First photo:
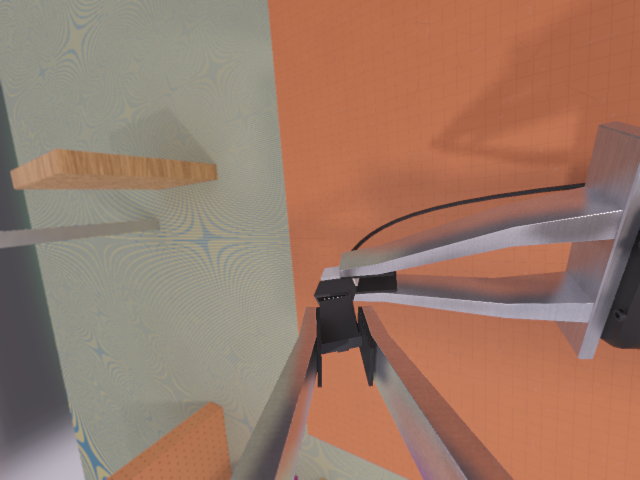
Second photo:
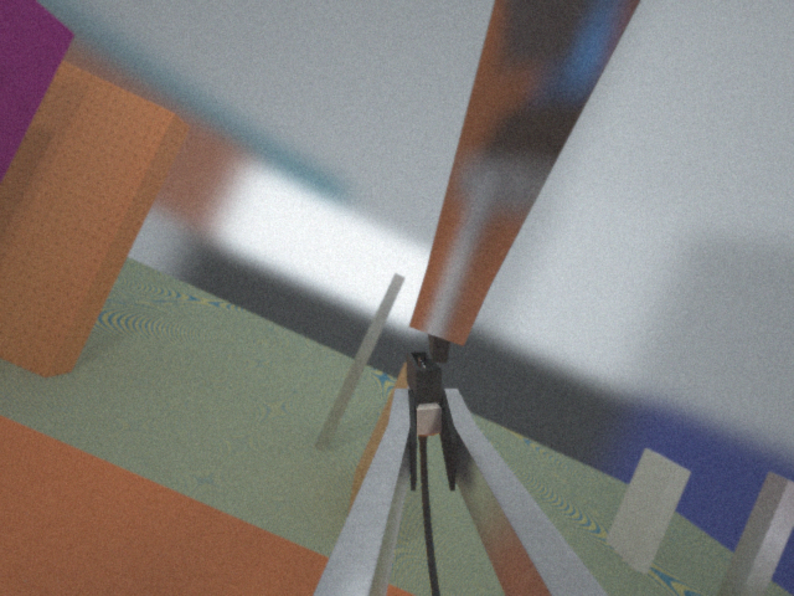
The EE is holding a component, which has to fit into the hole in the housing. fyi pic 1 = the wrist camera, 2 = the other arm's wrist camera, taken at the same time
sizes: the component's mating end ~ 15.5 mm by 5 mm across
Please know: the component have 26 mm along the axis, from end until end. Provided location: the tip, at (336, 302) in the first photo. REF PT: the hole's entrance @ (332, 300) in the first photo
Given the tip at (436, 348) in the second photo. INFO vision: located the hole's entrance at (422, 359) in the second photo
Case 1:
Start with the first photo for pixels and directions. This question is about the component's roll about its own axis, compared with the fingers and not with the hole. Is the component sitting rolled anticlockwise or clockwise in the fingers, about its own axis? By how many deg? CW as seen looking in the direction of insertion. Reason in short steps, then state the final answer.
Across its tip, its midline runs from (320, 305) to (352, 298)
Square in the fingers, that would run from (319, 302) to (352, 301)
So it's rolled about 14° anticlockwise
Answer: anticlockwise, 14°

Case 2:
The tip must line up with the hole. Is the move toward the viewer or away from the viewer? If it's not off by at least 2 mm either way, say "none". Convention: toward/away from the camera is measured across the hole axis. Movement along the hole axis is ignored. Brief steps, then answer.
The first photo: tip at (336, 302), hole at (332, 300)
The second photo: tip at (436, 348), hole at (422, 359)
Let g be the gap along the axis, d the offset away from the first photo's camera, and s the offset to the right in the first photo
s ≈ 1.9 mm
In the first photo it looks 0.3 mm out along the axis: 0.76 g + 0.65 d - 0.01 s = 0.3
In the second photo it looks 4.6 mm across the axis (right is positive): -0.93 d - 0.38 s = 4.6
Solving: g = 5.3 mm, d = -5.7 mm
Answer: away

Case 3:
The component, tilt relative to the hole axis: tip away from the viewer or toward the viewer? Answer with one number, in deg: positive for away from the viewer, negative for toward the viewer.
13

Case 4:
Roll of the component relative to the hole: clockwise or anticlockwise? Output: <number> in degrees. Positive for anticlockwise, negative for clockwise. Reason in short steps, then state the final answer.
Across its tip, its midline runs from (320, 305) to (352, 298)
Matched to the hole, that would run from (321, 307) to (351, 296)
So it's rolled about 8° clockwise
Answer: -8

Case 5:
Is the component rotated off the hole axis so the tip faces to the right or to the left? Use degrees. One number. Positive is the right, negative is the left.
-16

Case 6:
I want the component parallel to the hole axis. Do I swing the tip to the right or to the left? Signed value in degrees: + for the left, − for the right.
-16
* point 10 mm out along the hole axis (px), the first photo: (327, 315)
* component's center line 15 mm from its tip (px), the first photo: (338, 324)
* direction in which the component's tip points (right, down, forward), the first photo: [-0.03, -0.45, 0.89]
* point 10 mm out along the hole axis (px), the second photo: (422, 331)
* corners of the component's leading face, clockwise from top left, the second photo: (427, 333), (441, 334), (447, 363), (431, 363)
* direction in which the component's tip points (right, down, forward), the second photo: [-0.06, 0.87, 0.48]
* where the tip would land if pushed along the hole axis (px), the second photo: (436, 363)
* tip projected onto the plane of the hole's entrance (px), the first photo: (338, 293)
